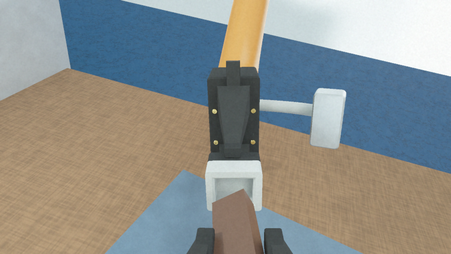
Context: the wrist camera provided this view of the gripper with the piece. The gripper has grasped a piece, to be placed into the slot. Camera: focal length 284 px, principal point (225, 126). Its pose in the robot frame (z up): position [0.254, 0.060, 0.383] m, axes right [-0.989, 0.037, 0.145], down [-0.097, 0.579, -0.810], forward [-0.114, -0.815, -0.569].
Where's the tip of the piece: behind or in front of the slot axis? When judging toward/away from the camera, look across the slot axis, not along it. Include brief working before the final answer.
Tip at (232, 203), slot at (233, 192)
Gap along the axis ≈ 28.4 mm
Pushed straight in, it lands at (233, 175)
Its miss has a component of 16.8 px toward the viewer
Scale that way ≈ 1.35 px/mm
Offset = 16.8 / 1.35 = 12.4 mm
Answer: in front
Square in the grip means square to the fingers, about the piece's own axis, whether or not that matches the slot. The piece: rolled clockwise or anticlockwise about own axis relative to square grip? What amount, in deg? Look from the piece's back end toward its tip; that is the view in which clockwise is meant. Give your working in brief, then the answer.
Across its tip, its midline runs from (217, 210) to (248, 196)
Square in the fingers, that would run from (215, 204) to (250, 202)
So it's rolled about 26° anticlockwise
Answer: anticlockwise, 26 degrees
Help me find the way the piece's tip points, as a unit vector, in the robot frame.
[0.00, -0.99, -0.17]
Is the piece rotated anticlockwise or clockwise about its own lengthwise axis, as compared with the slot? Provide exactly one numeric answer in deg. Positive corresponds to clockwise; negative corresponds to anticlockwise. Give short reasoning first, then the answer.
Across its tip, its midline runs from (217, 210) to (248, 196)
Matched to the slot, that would run from (215, 204) to (250, 202)
So it's rolled about 26° anticlockwise
Answer: -26
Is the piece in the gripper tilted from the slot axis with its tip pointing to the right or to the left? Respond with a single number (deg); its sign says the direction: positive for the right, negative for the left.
-6
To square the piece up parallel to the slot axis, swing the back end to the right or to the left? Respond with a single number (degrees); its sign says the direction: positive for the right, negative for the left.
-6
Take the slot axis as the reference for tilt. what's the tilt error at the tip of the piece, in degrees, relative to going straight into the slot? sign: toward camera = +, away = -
+4°
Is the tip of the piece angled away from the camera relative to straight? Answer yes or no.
no
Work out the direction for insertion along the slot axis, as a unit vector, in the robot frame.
[-0.11, -0.97, -0.23]
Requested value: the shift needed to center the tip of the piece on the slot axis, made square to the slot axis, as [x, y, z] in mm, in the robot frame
[-2.1, 3.0, -11.9]
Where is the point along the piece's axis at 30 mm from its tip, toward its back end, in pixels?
(238, 249)
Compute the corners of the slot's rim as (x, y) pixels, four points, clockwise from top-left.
(214, 179), (253, 179), (253, 203), (215, 203)
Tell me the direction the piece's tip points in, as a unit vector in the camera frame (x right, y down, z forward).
[-0.06, -0.44, 0.90]
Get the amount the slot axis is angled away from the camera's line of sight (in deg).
34 degrees
